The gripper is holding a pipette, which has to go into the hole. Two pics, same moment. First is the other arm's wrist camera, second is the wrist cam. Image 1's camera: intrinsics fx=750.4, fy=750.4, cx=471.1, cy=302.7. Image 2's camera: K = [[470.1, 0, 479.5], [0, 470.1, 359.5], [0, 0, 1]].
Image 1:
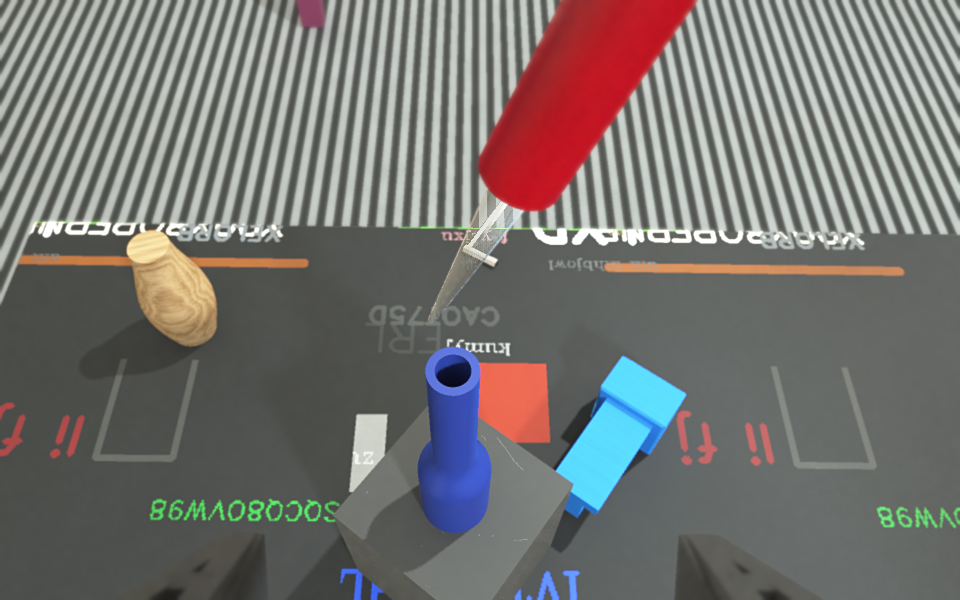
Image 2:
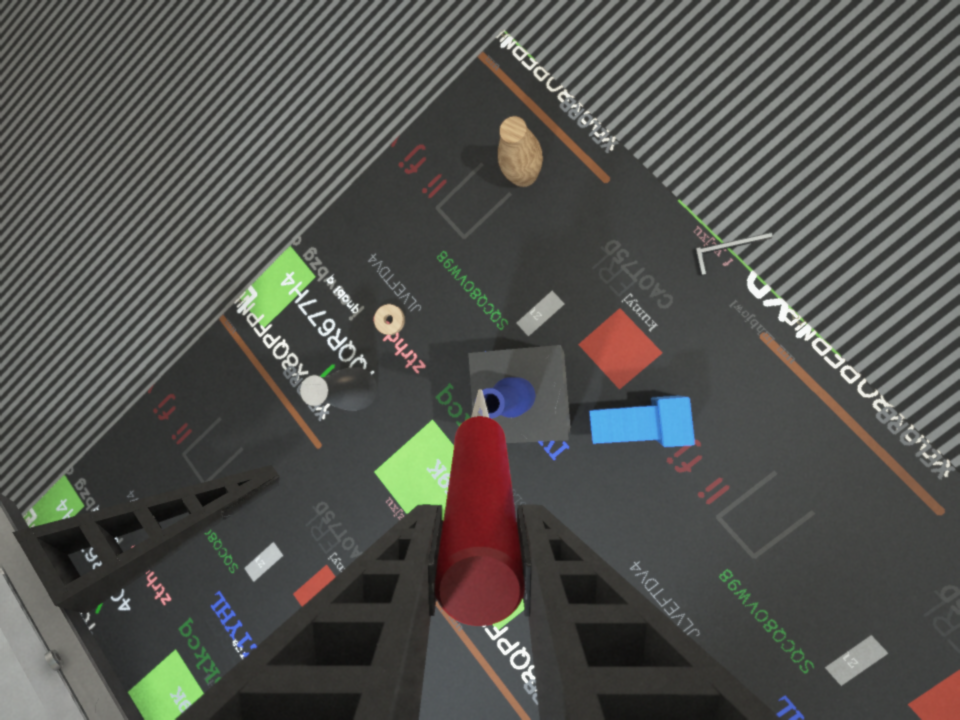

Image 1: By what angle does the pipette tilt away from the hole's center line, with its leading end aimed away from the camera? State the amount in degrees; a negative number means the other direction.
2

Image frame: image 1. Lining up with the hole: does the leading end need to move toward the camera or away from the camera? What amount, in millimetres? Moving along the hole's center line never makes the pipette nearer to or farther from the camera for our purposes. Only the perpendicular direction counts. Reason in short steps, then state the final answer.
Leading end at x=431, y=320, hole at x=453, y=370
Gap along the axis ≈ 18.1 mm
Pushed straight in, it lands at x=433, y=358
Its miss has a component of 13.0 px away from the camera
Scale that way ≈ 3.61 px/mm
Offset = 13.0 / 3.61 = 3.6 mm
Answer: toward, 3.6 mm

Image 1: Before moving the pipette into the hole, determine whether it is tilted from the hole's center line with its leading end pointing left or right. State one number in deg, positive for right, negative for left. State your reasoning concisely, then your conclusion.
Leading end at x=431, y=320
50 mm back along its center line: x=515, y=182
If it were straight, that would be at x=422, y=166
The difference has a component of 92.6 px right
At about 5.83 px/mm, that's 92.6 / 5.83 = 15.9 mm
Its tail end leans asin(15.9 / 50) = 19° that way, so its leading end points left
Answer: -19
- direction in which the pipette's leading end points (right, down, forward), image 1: [-0.33, 0.49, 0.80]
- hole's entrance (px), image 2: x=489, y=403
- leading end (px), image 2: x=480, y=391
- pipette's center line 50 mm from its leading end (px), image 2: x=480, y=437
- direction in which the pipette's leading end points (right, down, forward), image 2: [0.00, -0.22, 0.98]
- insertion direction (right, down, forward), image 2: [0.20, 0.04, 0.98]
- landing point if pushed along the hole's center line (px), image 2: x=488, y=390
